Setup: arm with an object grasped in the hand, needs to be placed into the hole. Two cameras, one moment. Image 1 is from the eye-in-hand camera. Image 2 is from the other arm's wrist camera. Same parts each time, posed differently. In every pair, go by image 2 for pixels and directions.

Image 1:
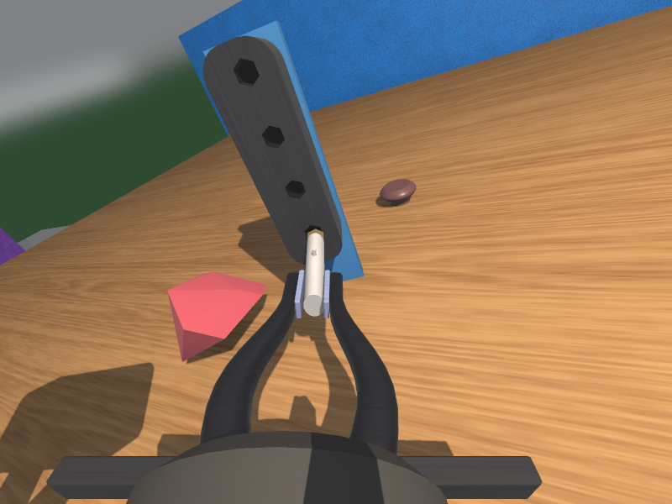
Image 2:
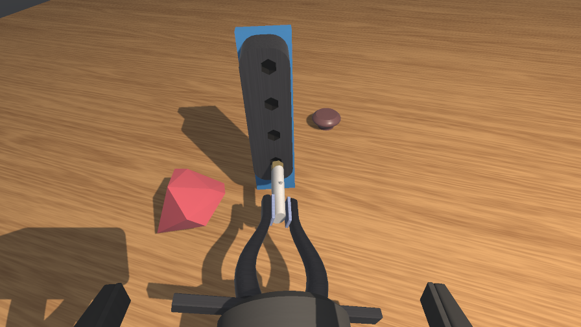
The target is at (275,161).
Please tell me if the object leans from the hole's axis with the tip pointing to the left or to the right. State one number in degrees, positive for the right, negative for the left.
0.0
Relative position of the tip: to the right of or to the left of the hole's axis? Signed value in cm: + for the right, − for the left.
0.10
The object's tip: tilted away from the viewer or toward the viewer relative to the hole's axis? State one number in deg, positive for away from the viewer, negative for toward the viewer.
-7.7
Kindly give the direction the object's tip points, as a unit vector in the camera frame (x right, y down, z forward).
[-0.05, -0.77, 0.63]

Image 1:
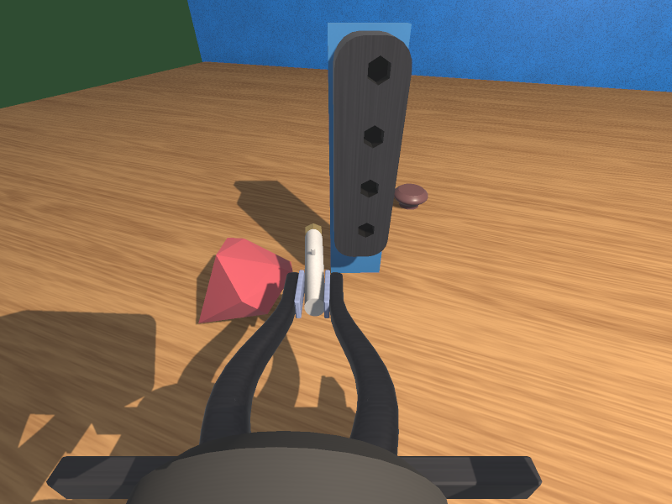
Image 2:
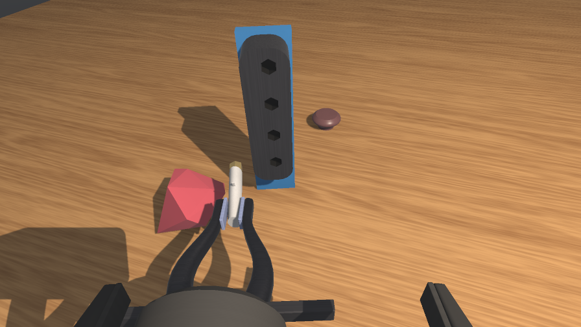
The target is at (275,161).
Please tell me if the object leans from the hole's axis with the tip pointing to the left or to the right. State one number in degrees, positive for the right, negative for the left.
-3.1
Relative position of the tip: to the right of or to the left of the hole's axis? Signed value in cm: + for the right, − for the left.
-3.08
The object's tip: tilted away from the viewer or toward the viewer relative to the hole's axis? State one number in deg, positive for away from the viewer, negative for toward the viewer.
-7.9
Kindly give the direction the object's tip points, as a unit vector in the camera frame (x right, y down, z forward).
[-0.09, -0.78, 0.62]

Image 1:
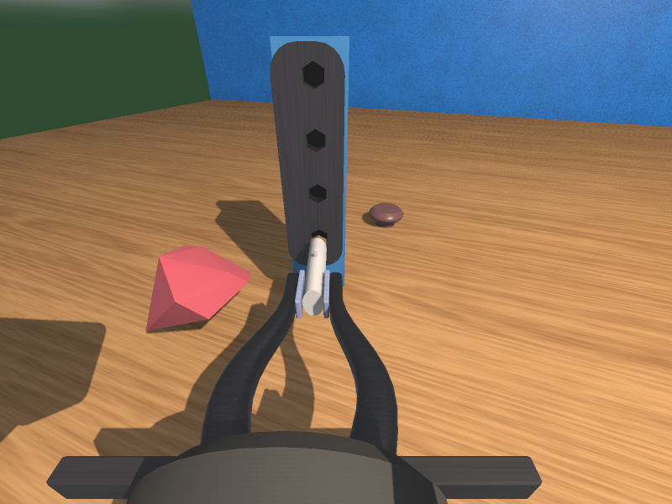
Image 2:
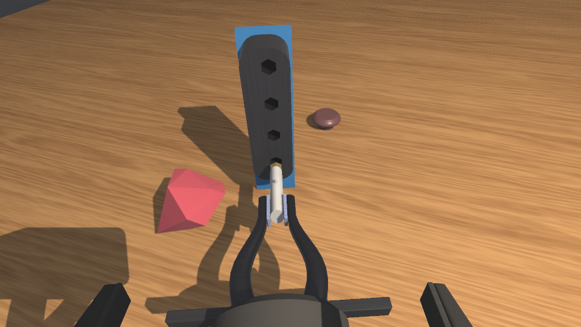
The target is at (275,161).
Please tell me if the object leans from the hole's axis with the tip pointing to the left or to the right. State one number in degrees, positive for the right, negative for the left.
0.0
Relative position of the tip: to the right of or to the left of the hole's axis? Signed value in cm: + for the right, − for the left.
0.00
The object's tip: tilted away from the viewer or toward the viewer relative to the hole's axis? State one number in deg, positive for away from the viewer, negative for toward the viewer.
0.0
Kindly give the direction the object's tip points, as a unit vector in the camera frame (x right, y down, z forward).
[-0.05, -0.68, 0.73]

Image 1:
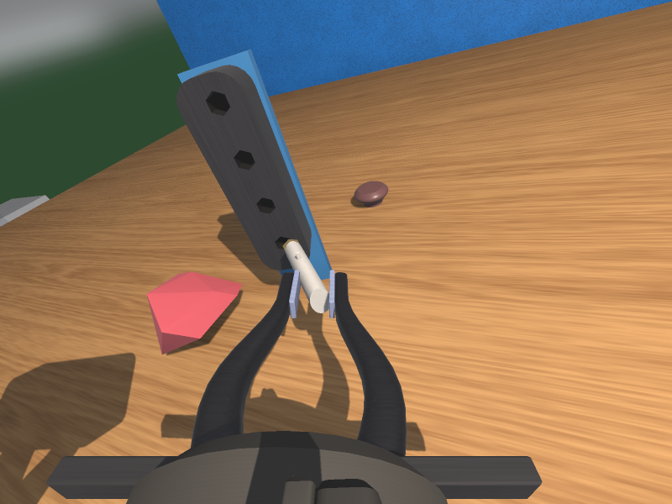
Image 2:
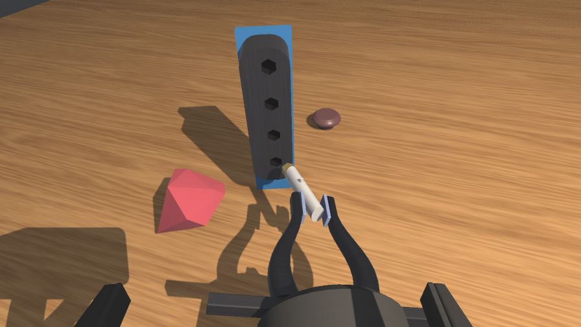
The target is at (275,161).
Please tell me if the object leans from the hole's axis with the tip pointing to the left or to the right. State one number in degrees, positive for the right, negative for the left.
-21.6
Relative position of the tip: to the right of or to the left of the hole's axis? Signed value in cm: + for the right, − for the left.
0.84
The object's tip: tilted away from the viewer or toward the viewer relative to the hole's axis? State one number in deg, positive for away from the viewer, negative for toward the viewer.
0.1
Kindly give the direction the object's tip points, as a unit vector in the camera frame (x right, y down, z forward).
[-0.42, -0.62, 0.67]
